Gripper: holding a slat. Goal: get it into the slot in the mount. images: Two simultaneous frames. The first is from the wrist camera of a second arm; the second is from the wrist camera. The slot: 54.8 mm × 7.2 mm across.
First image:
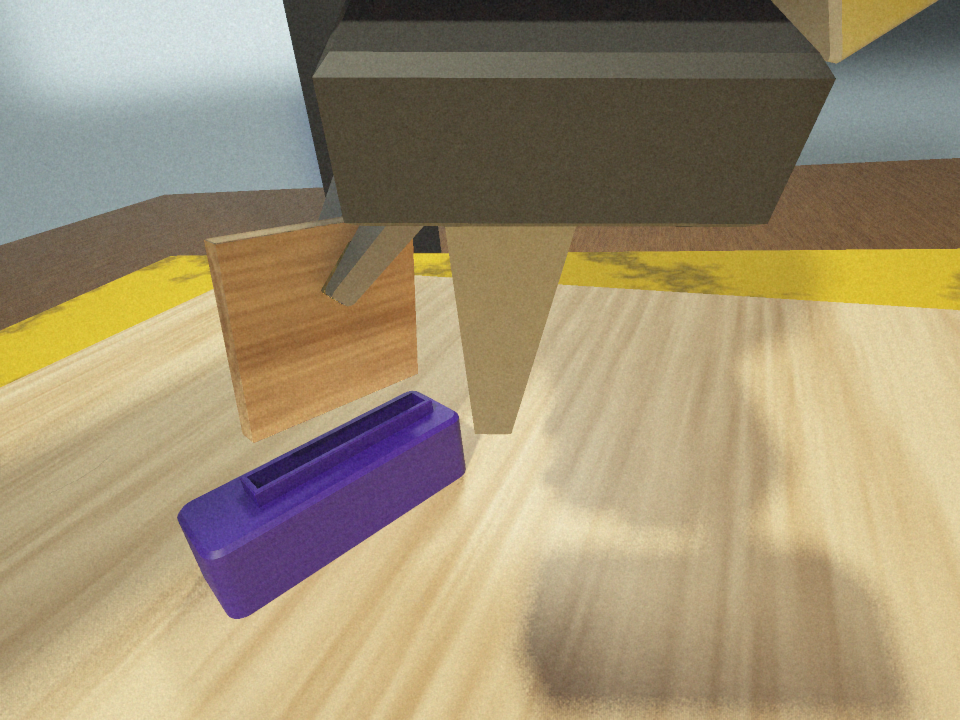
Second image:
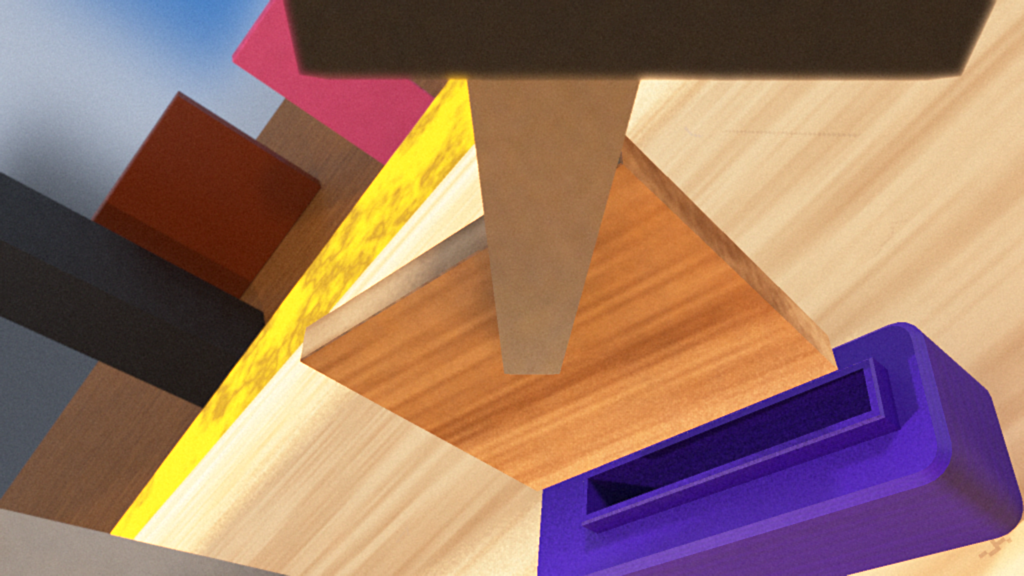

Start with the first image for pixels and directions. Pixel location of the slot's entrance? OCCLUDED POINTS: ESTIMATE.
(343, 435)

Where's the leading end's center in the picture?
(339, 401)

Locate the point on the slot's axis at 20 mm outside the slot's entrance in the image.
(327, 375)

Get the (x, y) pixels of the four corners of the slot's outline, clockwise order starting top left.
(246, 476), (411, 392), (425, 400), (257, 488)

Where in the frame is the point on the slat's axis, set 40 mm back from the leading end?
(323, 262)

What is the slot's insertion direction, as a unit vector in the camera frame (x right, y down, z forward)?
[0.09, 0.88, 0.46]

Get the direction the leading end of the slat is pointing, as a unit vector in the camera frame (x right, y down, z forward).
[-0.01, 0.90, 0.43]

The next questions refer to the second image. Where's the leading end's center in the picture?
(670, 420)

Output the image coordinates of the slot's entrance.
(710, 448)

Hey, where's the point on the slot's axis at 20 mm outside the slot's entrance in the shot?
(627, 397)

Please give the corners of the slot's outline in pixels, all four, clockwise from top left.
(587, 478), (863, 367), (871, 410), (586, 515)

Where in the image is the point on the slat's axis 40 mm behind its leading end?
(495, 295)

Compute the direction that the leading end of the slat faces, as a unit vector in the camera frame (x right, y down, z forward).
[0.66, 0.48, 0.57]

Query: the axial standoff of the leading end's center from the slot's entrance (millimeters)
11 mm

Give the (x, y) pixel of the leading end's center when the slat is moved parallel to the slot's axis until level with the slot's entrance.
(716, 449)

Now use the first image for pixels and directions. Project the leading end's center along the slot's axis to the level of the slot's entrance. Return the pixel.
(347, 434)

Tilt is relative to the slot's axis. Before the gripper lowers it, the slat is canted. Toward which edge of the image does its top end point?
Right

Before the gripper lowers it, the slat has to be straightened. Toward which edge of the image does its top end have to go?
Left

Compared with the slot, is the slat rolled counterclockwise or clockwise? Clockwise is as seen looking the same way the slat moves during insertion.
Counterclockwise

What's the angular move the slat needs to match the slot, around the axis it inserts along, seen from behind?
4 degrees clockwise

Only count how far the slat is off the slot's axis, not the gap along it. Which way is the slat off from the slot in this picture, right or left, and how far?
Right, 1 mm

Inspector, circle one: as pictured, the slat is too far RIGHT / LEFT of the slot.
Right
